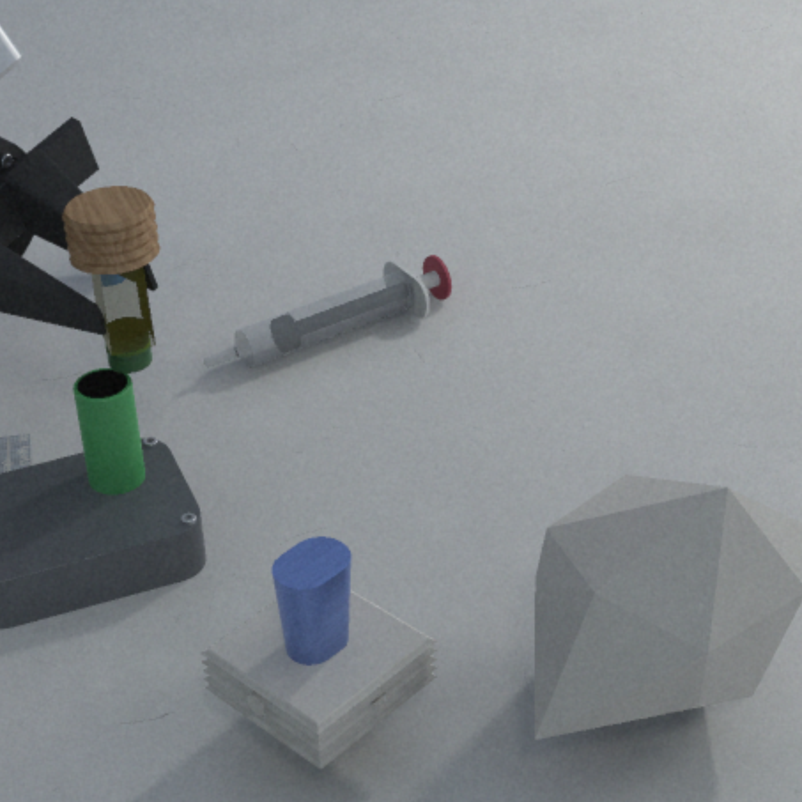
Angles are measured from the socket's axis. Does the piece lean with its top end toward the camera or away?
away
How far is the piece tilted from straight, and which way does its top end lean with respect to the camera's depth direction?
2 degrees, top end away from the camera
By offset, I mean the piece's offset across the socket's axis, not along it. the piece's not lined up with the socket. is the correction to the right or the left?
to the left
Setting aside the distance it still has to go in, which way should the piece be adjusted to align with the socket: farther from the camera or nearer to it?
Nearer
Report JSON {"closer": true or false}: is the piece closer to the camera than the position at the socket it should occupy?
{"closer": false}
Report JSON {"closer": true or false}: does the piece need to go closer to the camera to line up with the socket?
{"closer": true}
